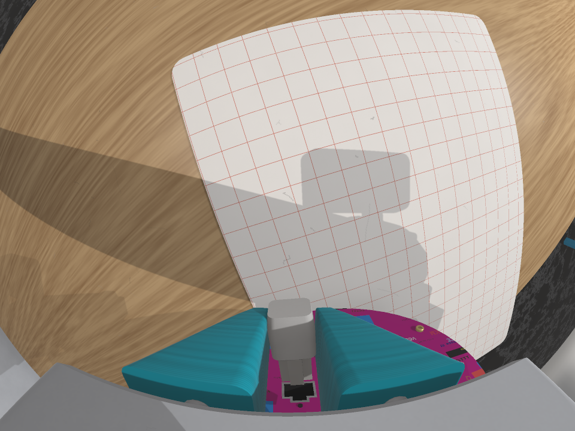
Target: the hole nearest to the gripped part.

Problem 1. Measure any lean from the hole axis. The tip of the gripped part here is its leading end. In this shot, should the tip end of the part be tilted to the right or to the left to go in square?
It should be tilted to the left.
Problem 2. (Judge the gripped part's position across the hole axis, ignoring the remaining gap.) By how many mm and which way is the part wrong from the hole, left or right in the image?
1.1 mm left
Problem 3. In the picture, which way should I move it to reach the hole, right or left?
right
